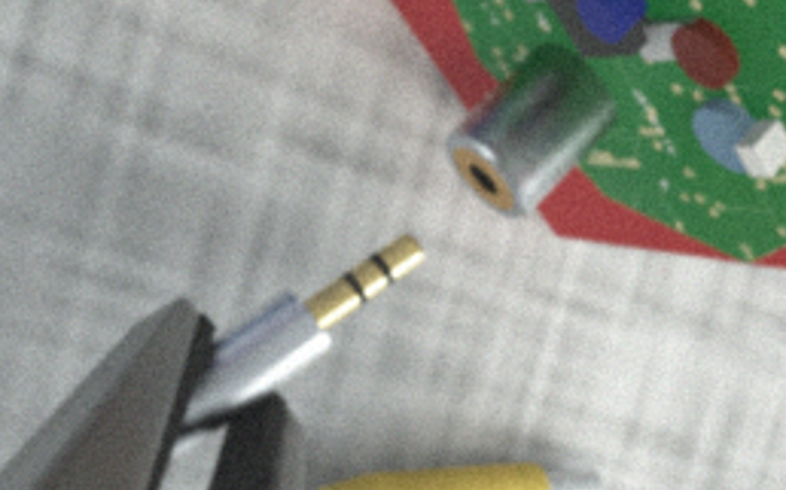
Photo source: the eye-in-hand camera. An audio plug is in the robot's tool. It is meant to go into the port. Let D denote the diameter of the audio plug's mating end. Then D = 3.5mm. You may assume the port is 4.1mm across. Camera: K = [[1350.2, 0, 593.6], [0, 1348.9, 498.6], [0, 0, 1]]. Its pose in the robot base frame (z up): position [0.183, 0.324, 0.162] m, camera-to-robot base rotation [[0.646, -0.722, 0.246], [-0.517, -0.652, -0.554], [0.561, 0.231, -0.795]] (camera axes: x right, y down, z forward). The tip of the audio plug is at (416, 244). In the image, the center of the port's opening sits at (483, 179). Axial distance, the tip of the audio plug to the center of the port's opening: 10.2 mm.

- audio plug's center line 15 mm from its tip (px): (299, 325)
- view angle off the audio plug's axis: 75°
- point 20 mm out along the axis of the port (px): (353, 309)
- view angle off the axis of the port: 69°
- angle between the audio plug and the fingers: 56°
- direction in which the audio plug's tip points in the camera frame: [0.76, -0.60, 0.26]
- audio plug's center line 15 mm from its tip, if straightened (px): (316, 344)
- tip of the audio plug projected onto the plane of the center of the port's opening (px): (481, 180)

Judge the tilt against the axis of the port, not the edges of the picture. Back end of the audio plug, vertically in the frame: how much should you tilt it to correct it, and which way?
10°, down

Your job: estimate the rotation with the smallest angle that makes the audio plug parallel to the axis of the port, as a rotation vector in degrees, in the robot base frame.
[0, 5, 8]

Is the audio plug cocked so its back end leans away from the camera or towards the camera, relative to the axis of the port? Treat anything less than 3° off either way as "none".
none

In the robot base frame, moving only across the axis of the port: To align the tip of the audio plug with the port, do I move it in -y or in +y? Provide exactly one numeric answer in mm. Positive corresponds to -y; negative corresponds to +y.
-0.1

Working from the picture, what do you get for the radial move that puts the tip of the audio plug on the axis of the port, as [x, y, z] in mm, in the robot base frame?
[0.0, 0.1, 0.5]
